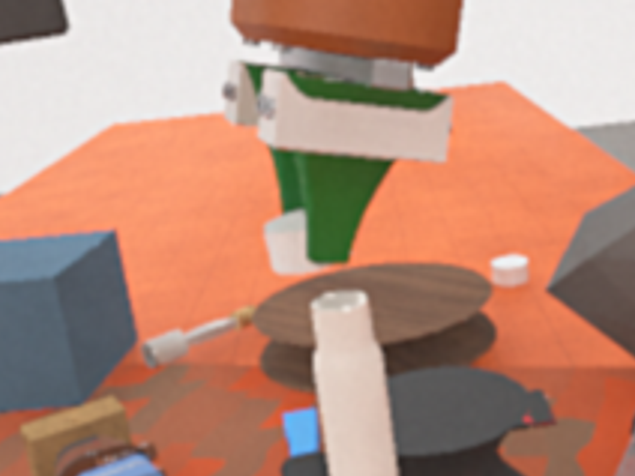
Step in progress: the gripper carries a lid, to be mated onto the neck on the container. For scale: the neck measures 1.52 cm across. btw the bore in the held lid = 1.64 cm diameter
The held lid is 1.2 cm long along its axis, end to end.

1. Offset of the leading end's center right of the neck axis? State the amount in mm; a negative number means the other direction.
-5.5
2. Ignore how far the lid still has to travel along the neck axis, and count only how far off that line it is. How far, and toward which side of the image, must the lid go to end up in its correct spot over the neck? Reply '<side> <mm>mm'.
right 5.5mm
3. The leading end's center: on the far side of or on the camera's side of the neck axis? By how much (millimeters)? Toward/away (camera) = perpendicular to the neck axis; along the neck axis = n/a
Can't tell exactly from this view: probably between 2.0 mm to the camera's side and 9.0 mm to the far side. I'd look again from closer, or from another side.
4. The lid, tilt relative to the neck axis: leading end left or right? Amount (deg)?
4° right
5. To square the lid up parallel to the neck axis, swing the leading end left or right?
left
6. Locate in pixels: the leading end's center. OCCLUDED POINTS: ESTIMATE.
[313, 259]
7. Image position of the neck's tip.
[339, 300]
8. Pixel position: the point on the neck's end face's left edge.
[311, 304]
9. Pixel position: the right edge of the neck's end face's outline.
[367, 296]
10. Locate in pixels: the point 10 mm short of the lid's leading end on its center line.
[305, 224]
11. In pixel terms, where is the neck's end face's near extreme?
[341, 309]
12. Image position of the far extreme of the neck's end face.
[338, 291]
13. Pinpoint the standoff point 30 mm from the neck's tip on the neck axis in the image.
[324, 193]
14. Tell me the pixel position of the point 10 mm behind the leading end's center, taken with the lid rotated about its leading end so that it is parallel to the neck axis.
[307, 224]
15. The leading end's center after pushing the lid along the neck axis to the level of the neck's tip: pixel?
[318, 298]
